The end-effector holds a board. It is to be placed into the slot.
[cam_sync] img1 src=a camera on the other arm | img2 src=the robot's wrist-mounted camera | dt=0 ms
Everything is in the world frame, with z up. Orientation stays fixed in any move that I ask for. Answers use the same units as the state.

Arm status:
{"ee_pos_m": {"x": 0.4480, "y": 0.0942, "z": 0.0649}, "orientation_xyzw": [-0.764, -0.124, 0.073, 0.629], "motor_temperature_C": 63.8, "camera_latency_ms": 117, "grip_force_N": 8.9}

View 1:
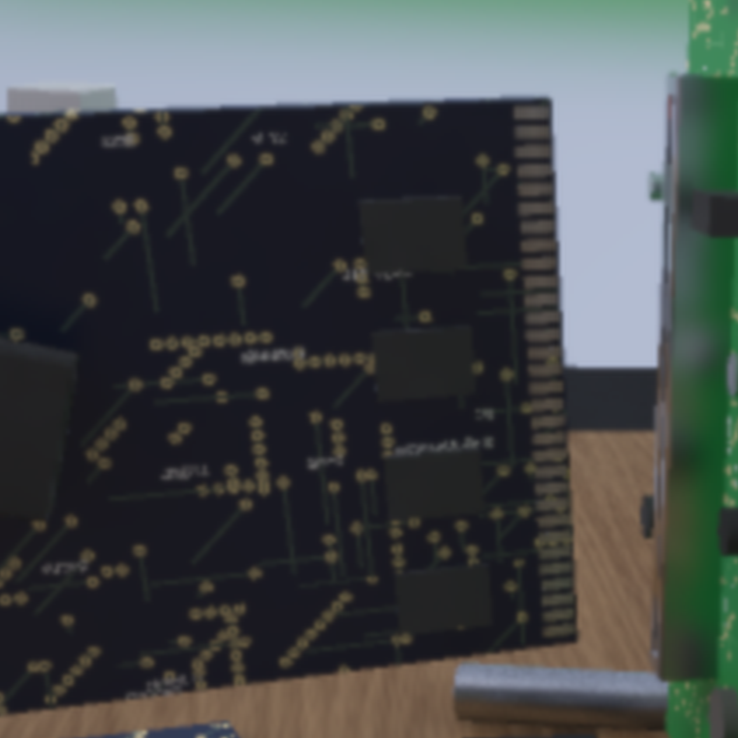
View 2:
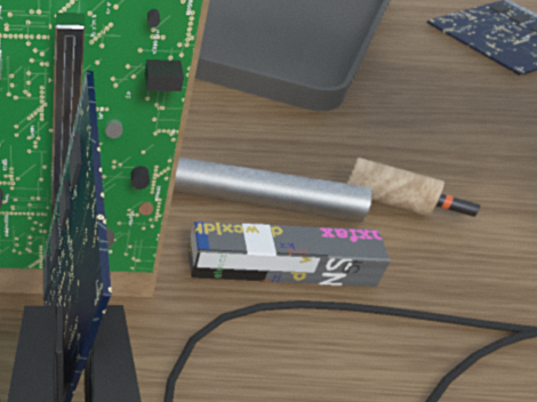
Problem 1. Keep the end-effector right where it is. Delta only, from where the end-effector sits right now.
{"x": 0.0000, "y": 0.0000, "z": 0.0000}
